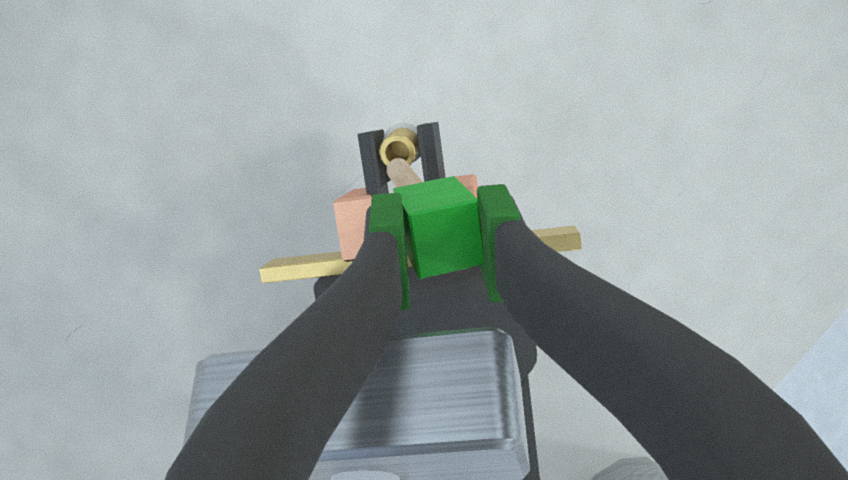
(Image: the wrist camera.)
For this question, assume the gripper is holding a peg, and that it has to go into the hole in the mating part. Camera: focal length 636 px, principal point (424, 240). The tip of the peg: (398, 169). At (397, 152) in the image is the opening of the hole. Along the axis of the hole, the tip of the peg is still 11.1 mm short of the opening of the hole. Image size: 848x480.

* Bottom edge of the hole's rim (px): (397, 164)
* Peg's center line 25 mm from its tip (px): (412, 189)
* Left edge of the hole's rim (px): (385, 152)
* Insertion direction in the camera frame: [0.10, -0.33, 0.94]
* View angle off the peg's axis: 16 deg
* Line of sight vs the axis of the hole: 14 deg
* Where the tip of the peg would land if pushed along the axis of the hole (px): (402, 162)
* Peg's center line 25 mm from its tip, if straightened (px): (385, 189)
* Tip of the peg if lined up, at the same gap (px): (392, 159)

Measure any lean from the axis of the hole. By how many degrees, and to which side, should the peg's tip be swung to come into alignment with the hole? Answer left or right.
17 degrees, right

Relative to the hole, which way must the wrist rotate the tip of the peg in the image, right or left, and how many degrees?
Right, 17 degrees

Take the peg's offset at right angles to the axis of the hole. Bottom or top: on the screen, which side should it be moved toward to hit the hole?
top

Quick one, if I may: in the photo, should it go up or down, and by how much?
Up, 3.1 mm

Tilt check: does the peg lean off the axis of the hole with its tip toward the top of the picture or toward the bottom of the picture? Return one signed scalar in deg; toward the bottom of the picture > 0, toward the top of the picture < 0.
0
